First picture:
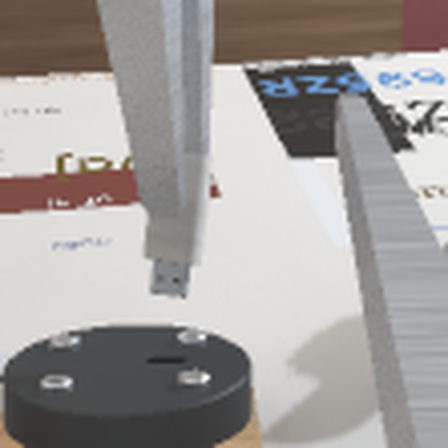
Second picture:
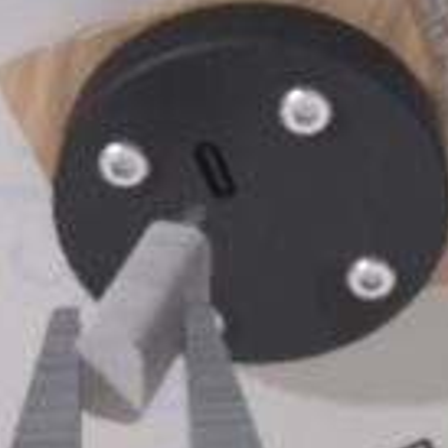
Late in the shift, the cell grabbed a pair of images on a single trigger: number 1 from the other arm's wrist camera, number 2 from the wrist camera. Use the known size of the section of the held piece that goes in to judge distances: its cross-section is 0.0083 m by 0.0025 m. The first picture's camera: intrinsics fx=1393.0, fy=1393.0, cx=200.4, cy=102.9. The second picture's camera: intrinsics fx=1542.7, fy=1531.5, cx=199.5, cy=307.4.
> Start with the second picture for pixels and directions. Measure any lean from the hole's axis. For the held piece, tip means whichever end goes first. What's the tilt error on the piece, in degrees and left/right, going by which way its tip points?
16° right

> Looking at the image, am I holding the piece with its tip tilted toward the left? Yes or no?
No

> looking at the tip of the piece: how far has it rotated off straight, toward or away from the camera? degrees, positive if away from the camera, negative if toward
+2°

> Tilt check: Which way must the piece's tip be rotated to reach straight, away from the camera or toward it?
The tip must be rotated 2° toward the camera.

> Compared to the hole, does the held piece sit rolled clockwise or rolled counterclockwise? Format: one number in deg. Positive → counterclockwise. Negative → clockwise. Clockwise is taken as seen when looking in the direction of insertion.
-21

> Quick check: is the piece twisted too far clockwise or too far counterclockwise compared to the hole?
clockwise
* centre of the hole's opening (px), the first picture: x=166, y=360
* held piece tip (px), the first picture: x=168, y=295
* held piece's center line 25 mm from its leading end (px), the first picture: x=182, y=175
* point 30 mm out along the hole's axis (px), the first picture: x=162, y=220
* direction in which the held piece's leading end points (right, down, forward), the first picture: [-0.11, 0.99, -0.07]
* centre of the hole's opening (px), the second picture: x=215, y=171
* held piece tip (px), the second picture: x=199, y=233
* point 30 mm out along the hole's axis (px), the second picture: x=204, y=321
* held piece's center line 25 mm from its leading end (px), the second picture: x=125, y=353
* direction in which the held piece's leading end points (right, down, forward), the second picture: [0.32, -0.56, 0.77]
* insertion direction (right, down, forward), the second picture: [0.05, -0.63, 0.78]
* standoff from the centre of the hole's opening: 13.7 mm
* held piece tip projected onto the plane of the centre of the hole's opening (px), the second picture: x=204, y=169
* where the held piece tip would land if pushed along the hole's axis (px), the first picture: x=170, y=358

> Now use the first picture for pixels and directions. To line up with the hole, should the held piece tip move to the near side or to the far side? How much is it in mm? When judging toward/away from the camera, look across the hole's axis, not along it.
near side, 1.2 mm

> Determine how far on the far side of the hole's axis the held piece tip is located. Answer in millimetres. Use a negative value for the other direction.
1.2
